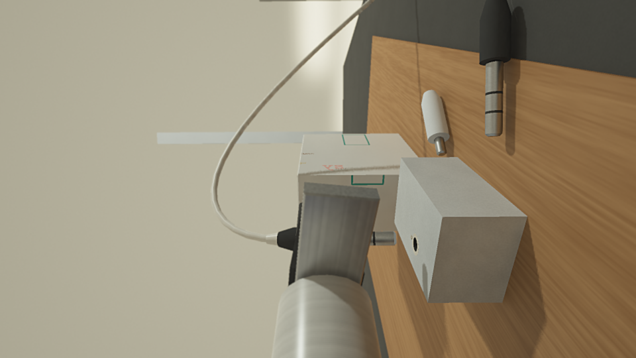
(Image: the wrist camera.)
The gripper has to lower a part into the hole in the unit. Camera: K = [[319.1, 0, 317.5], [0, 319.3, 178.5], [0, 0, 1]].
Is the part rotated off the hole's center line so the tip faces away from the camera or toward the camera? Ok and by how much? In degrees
Toward, 12°

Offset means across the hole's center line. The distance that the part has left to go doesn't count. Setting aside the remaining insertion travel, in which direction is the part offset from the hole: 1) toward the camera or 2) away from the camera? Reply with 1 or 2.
1

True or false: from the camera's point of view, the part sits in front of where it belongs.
True

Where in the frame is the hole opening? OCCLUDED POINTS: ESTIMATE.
[415, 244]

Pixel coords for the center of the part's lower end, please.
[396, 238]

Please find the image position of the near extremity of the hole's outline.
[417, 244]

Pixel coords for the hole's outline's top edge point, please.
[414, 237]

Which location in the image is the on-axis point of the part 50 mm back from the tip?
[287, 239]

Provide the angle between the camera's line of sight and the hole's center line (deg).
74°

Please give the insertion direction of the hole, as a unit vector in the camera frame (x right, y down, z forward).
[1.00, -0.01, -0.01]

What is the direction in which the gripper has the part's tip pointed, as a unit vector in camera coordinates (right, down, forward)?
[0.98, -0.05, -0.21]

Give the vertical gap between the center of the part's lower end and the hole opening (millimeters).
11.5 mm

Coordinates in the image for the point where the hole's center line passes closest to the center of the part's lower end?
[391, 244]

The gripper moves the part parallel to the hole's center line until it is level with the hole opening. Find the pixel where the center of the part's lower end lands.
[422, 238]

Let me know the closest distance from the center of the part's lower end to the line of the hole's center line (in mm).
11.3 mm
